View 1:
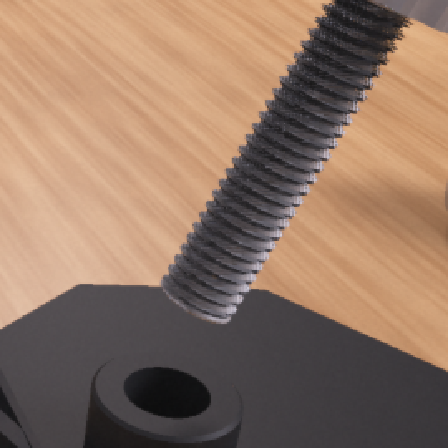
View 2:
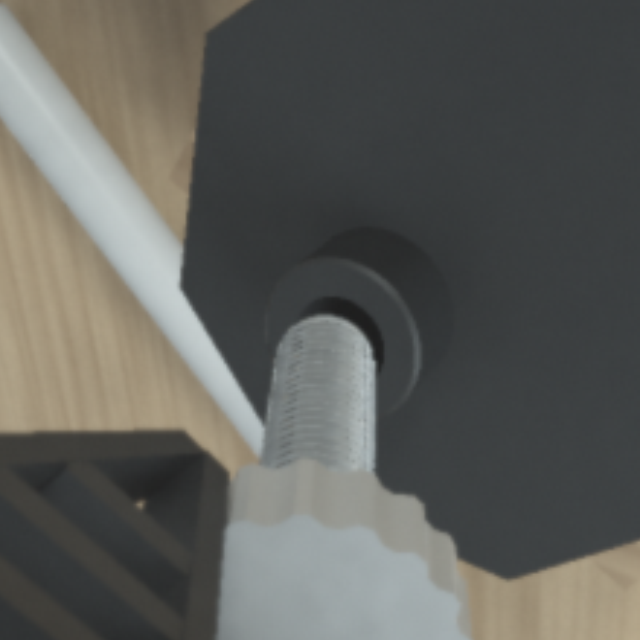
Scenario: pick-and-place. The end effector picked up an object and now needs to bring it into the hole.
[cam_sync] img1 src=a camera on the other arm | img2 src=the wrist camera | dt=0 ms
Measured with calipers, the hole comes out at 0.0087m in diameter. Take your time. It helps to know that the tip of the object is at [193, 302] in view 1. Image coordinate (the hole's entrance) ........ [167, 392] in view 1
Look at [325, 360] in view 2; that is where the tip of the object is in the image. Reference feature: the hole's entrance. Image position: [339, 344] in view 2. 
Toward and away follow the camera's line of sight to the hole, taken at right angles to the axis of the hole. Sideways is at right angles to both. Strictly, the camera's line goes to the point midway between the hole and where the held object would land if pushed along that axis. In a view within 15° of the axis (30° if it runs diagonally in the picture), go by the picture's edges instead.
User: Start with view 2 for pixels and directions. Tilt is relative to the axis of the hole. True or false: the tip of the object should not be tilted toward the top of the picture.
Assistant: True
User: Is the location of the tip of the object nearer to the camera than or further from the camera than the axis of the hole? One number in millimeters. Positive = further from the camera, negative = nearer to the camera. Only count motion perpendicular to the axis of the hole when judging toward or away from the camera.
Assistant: -4
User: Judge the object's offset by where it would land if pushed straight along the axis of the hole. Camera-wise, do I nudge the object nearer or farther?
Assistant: farther
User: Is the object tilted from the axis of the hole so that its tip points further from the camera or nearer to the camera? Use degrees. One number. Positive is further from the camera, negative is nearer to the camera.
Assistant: 16
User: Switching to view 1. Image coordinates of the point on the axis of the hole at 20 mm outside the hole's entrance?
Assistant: [194, 220]
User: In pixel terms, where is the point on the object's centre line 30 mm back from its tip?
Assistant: [353, 37]
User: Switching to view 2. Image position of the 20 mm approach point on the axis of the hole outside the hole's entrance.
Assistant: [231, 442]
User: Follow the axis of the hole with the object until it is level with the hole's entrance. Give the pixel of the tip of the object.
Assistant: [368, 321]
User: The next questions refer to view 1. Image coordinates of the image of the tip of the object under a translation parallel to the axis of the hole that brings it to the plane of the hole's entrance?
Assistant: [182, 374]
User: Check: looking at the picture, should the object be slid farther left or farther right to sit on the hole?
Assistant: Farther left
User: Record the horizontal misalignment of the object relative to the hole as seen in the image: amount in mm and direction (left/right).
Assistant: 1 mm right
